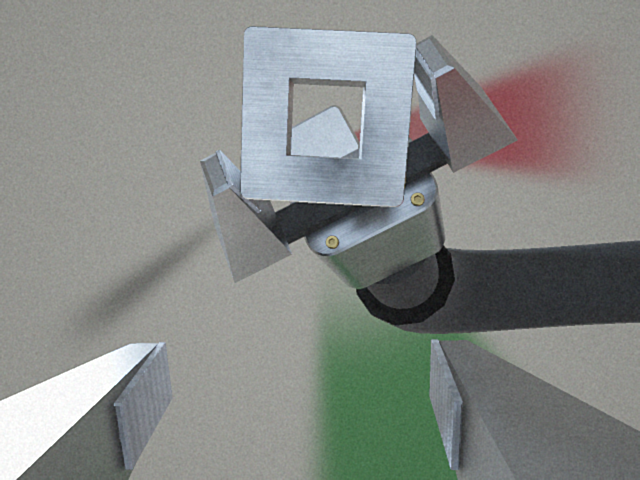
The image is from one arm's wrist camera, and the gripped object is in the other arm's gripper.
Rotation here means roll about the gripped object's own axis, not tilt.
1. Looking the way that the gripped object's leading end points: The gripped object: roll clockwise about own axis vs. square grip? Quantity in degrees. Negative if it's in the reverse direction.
-30
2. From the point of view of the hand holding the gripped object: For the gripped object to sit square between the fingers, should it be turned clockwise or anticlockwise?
Clockwise
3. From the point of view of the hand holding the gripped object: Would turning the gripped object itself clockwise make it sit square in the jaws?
Yes
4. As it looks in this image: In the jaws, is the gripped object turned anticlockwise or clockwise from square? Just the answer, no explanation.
Clockwise
